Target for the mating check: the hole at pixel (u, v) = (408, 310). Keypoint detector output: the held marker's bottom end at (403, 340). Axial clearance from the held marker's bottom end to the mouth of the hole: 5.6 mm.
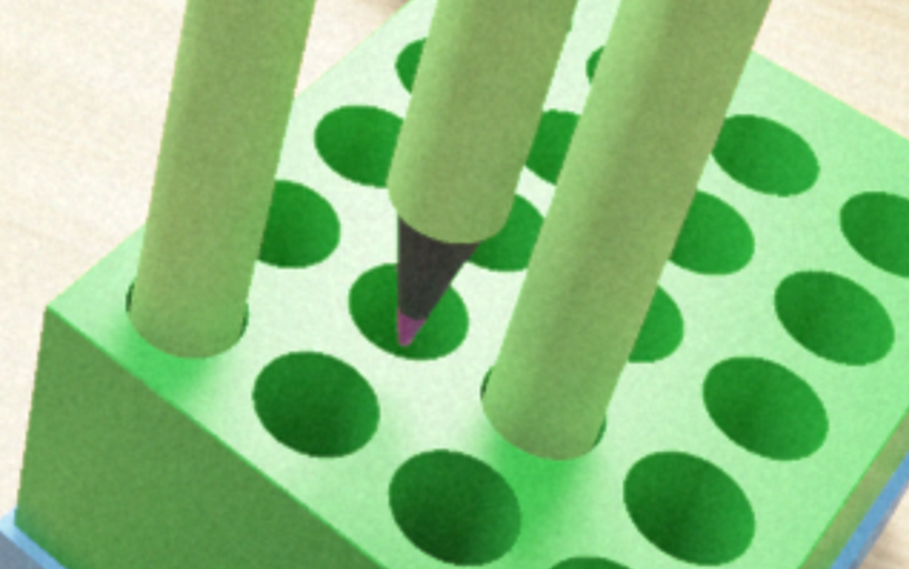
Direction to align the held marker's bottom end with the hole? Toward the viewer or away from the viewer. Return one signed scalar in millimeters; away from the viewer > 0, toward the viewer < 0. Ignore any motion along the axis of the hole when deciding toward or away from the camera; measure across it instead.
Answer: 10.5

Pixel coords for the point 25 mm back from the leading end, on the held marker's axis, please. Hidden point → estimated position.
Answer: (440, 219)

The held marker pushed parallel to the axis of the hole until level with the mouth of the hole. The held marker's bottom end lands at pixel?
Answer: (396, 366)
